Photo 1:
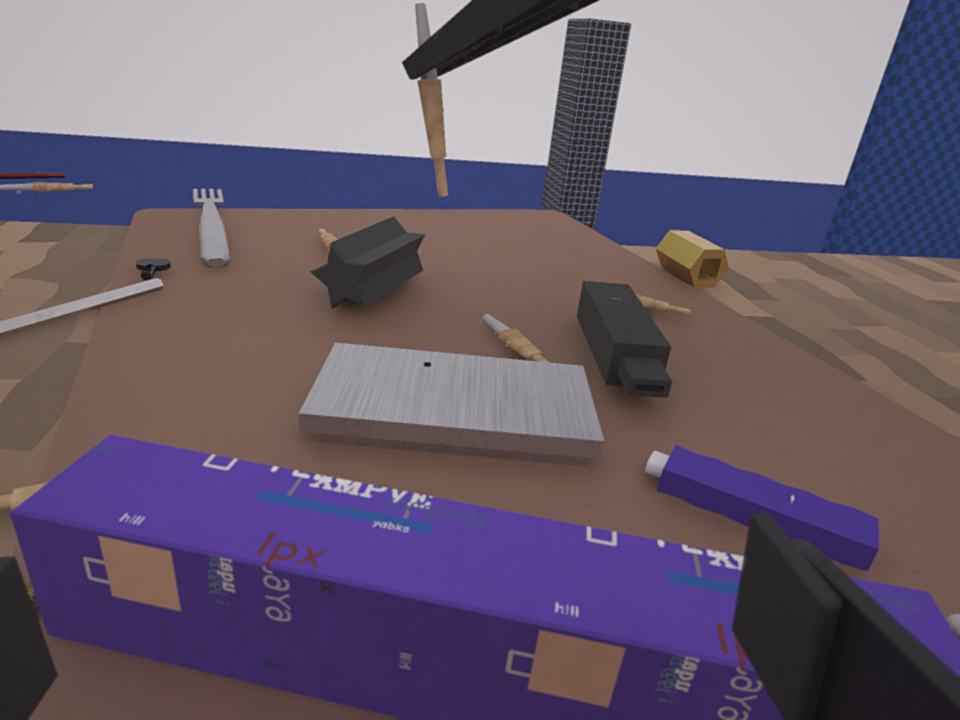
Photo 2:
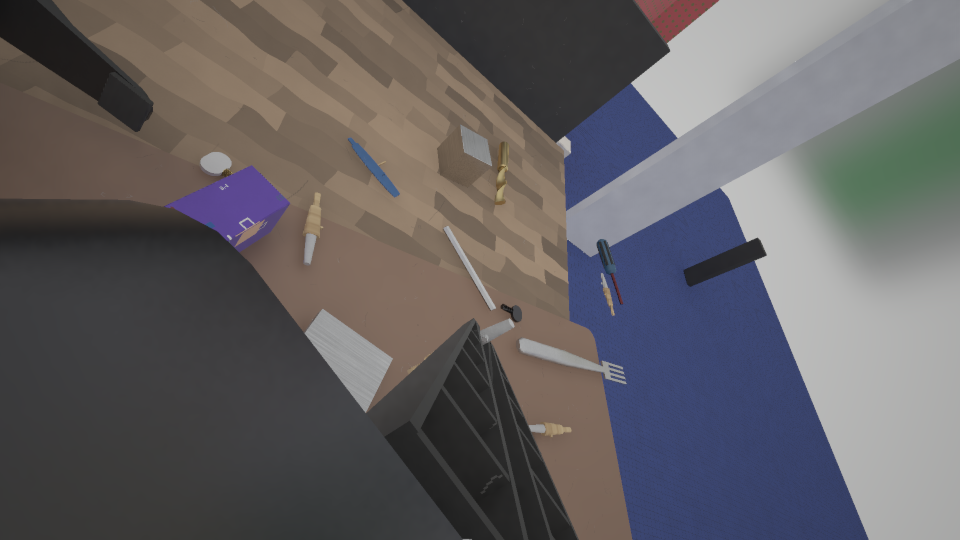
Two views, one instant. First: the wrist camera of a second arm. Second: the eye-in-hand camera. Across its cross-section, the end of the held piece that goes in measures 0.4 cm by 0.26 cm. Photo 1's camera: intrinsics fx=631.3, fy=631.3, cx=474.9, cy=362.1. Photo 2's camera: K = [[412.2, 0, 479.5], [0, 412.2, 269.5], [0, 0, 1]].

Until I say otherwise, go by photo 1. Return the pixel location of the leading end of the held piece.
[443, 195]
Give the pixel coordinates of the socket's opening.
[427, 364]
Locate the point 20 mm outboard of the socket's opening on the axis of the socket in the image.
[430, 314]
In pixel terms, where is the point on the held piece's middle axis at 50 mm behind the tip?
[422, 22]
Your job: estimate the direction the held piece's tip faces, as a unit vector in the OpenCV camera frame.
[0.11, 0.94, 0.33]
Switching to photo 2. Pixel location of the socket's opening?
[349, 401]
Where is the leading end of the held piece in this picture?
[410, 373]
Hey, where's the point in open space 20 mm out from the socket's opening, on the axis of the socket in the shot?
[367, 393]
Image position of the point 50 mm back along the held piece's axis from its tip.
[501, 327]
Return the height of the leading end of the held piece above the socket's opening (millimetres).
62 mm
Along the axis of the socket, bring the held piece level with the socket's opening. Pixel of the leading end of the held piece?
[347, 403]
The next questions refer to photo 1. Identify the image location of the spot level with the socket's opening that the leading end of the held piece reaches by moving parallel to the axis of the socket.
[431, 365]
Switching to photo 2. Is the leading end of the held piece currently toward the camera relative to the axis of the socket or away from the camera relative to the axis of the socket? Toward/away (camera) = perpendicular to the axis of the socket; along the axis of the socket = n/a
Toward
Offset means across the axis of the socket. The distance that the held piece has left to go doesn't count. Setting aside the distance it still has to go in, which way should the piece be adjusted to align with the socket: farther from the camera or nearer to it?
Farther
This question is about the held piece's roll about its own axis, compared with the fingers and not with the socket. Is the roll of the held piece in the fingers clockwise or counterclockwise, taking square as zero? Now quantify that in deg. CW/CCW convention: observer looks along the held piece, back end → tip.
Hard to tell from this view: somewhere between 25° clockwise and 5° counterclockwise. A closer look or another angle would help.
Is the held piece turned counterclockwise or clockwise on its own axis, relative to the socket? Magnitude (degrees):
Can't tell exactly from this view: probably between 38° clockwise and 8° clockwise. I'd look again from closer, or from another side.
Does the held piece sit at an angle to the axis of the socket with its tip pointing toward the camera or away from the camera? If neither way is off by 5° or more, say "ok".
Toward
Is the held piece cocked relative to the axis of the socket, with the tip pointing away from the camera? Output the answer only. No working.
No
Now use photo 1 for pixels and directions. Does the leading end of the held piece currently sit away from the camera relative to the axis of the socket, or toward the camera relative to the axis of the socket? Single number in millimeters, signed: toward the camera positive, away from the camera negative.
1
